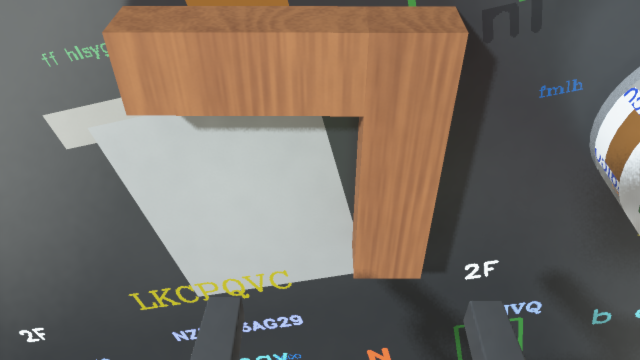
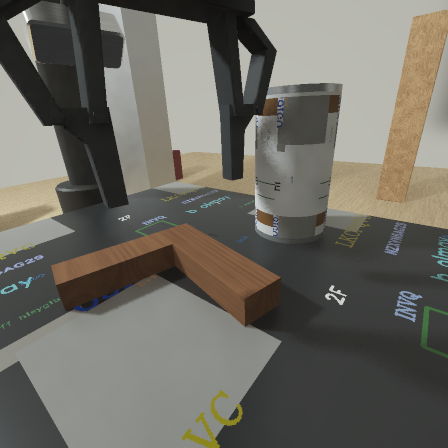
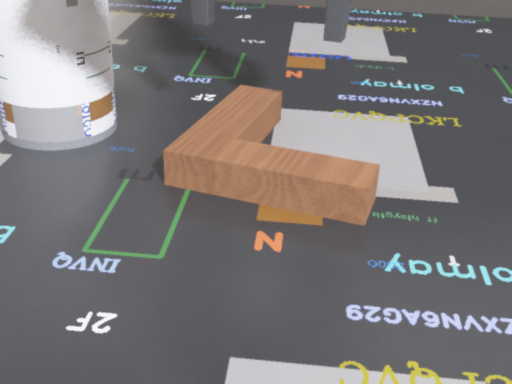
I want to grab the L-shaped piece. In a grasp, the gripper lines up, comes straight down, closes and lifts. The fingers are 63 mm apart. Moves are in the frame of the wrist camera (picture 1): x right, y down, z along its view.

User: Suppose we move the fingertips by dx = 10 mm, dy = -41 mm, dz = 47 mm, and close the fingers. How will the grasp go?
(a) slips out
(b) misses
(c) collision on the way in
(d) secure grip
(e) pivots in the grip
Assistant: d
